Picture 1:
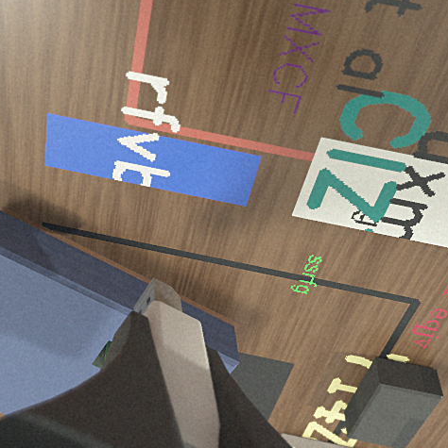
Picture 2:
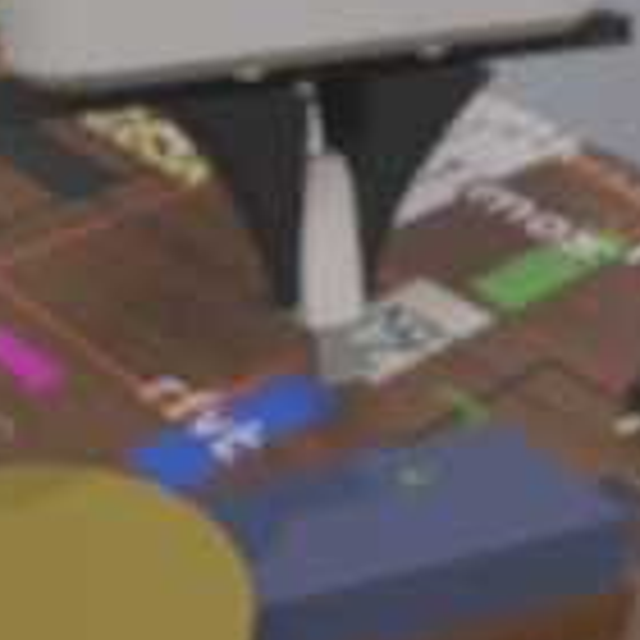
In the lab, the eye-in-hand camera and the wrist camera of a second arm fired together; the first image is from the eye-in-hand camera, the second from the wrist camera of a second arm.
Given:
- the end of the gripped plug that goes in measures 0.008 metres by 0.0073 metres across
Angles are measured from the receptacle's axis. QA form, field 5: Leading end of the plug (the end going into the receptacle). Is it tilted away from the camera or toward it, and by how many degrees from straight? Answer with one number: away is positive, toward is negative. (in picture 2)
-6°
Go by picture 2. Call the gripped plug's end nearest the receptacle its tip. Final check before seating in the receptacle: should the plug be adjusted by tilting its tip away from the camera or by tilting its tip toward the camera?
It should be adjusted by tilting its tip 6° away from the camera.
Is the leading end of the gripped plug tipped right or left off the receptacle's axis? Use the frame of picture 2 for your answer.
Right
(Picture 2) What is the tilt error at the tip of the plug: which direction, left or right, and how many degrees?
Right, 3°
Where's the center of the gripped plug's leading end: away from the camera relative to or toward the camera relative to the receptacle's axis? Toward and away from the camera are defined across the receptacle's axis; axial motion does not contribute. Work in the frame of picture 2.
Away
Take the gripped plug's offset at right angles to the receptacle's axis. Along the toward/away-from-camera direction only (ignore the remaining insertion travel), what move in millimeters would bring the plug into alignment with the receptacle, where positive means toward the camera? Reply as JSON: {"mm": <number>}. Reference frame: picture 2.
{"mm": 23.5}
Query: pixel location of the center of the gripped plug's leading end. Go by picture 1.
[158, 299]
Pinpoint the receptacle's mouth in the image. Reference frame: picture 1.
[114, 359]
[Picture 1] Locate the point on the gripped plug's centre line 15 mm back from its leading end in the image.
[162, 344]
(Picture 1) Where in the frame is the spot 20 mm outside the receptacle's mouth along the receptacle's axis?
[106, 430]
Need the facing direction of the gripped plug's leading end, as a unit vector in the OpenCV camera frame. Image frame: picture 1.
[-0.06, -0.27, 0.96]
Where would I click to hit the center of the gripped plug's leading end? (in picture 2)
[333, 380]
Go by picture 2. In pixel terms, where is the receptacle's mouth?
[410, 474]
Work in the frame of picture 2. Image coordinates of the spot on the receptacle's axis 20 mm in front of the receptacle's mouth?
[407, 370]
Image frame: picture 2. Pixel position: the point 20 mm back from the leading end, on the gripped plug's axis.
[323, 278]
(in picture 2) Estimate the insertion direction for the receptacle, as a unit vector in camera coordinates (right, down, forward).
[0.07, 0.95, 0.31]
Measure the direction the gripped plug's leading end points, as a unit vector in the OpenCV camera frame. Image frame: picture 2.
[0.11, 0.97, 0.21]
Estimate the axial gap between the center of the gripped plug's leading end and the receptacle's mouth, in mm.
9.4
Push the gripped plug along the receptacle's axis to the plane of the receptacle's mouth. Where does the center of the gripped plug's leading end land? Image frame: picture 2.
[335, 425]
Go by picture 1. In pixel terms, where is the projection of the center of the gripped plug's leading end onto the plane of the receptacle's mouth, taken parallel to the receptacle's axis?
[158, 271]
